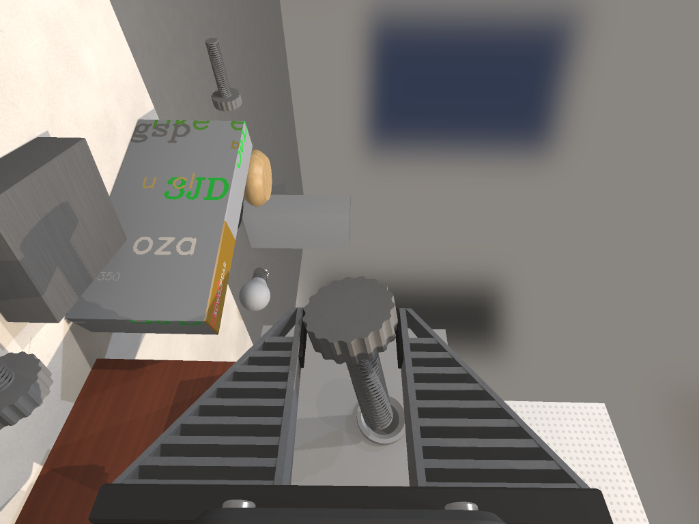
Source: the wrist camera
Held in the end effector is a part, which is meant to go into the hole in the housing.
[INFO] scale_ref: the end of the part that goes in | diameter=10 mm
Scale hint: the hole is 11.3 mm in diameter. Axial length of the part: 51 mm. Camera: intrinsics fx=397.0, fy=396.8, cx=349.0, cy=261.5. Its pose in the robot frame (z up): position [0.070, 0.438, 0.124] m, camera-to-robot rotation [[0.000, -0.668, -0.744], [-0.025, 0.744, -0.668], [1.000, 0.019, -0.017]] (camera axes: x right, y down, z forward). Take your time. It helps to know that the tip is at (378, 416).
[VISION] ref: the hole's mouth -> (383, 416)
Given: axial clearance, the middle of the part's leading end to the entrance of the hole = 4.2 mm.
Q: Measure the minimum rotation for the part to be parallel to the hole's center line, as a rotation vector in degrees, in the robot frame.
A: [0, -12, 10]
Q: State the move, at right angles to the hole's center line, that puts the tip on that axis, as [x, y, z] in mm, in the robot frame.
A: [0.0, -2.0, 1.9]
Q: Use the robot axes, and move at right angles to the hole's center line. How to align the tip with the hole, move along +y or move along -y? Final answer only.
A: -y
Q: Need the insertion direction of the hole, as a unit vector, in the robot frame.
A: [-1.00, 0.00, 0.00]
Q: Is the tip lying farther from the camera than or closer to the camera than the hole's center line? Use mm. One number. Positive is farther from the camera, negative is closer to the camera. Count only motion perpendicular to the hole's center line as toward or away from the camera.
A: -2.3
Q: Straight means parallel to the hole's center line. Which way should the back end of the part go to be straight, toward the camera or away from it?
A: Toward the camera, by 8°.
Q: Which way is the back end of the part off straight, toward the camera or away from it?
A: Away from the camera, by 8°.
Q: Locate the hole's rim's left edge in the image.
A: (366, 412)
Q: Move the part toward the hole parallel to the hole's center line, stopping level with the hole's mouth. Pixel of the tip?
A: (377, 421)
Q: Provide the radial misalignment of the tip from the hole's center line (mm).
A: 2.7 mm
